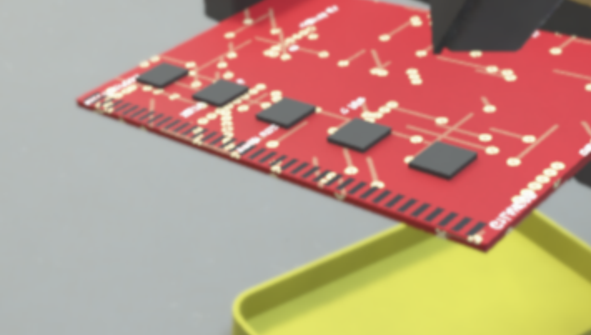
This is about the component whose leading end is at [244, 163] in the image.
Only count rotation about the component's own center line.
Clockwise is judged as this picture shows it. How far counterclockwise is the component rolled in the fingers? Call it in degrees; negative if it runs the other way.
+10
